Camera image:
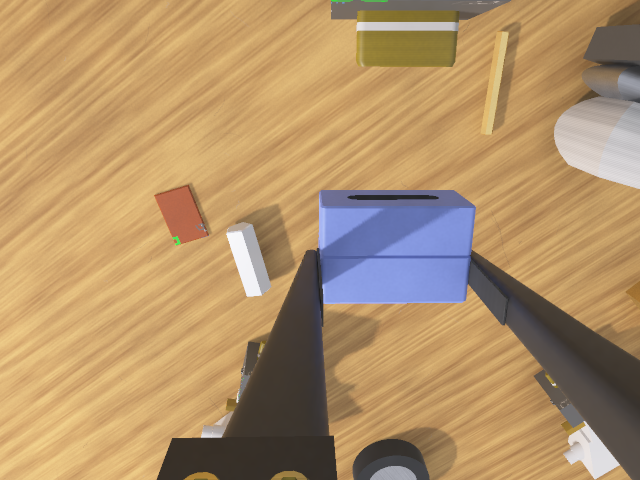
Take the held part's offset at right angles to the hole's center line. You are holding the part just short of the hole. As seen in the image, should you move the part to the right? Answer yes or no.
No
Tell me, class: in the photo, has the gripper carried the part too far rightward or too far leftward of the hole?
It has carried it too far rightward.
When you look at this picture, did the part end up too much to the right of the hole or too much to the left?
right
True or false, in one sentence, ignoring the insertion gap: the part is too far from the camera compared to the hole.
False, it is not too far from the camera.
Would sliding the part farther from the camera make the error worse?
No
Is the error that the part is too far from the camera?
No
